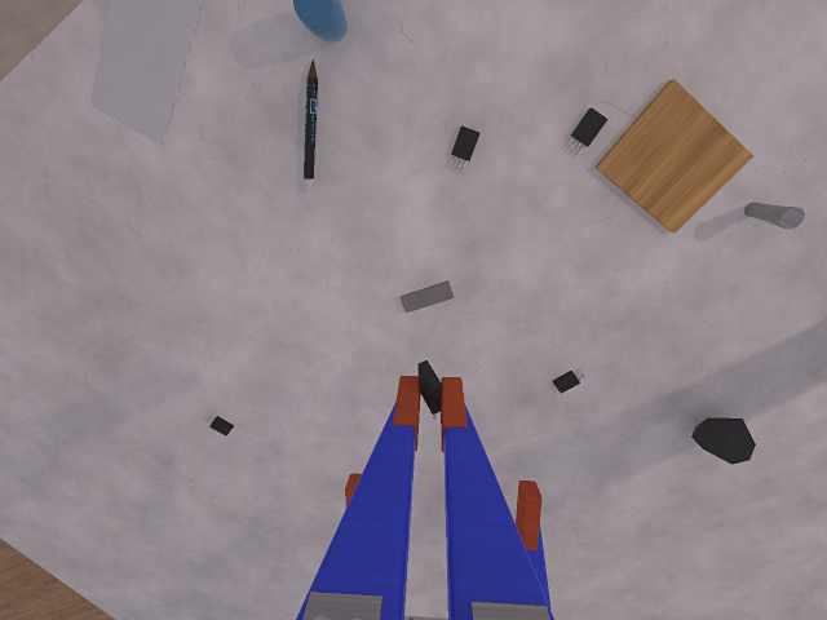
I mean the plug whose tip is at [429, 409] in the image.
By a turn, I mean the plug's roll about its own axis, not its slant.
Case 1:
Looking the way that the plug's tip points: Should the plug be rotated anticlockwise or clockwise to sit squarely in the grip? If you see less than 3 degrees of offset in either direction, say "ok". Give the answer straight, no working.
Clockwise

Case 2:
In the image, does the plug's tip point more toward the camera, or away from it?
Away

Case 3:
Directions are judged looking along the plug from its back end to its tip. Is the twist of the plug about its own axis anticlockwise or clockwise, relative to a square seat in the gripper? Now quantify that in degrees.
Anticlockwise, 27.5 degrees

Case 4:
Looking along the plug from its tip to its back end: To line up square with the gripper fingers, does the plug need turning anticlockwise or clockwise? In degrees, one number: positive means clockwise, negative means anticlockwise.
-27.5
